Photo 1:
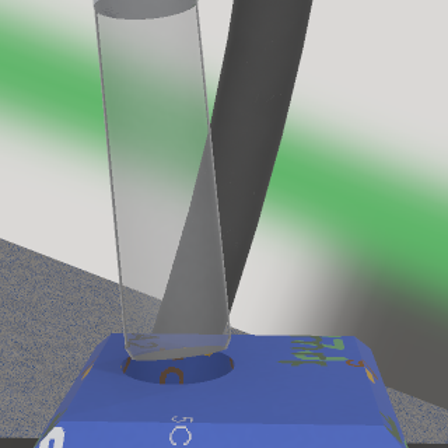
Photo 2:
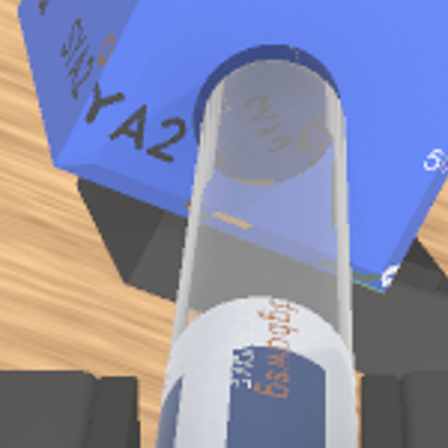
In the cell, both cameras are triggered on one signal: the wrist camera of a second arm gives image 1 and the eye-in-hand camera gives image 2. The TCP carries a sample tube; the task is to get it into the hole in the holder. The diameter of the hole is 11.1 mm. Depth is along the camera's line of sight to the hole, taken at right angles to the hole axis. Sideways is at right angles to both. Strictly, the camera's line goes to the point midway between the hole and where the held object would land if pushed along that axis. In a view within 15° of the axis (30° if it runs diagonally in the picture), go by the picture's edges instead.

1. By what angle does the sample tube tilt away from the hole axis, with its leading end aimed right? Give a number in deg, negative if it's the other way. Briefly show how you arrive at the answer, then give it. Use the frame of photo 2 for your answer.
Leading end at (274, 120)
30 mm back along its center line: (262, 339)
If it were straight, that would be at (384, 329)
The difference has a component of 112.4 px left
At about 17.66 px/mm, that's 112.4 / 17.66 = 6.4 mm
Its tail end leans asin(6.4 / 30) = 12° that way, so its leading end points right
Final answer: 12

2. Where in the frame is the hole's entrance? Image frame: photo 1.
(177, 364)

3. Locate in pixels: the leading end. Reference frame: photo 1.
(179, 352)

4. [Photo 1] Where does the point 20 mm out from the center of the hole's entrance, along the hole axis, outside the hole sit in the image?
(177, 159)

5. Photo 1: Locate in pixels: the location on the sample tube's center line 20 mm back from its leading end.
(159, 148)

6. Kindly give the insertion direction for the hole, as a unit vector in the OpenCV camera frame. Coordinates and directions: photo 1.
[-0.01, 0.99, 0.14]

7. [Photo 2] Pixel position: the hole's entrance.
(267, 115)

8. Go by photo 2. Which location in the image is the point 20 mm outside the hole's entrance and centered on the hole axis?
(333, 241)

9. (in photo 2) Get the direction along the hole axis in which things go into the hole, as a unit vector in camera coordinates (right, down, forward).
[-0.23, -0.24, 0.94]

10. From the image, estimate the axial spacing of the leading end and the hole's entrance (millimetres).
1.2

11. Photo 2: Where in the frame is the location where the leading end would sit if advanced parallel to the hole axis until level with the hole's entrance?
(270, 113)

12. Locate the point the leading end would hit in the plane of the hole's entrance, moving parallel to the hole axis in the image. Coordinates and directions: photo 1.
(179, 365)
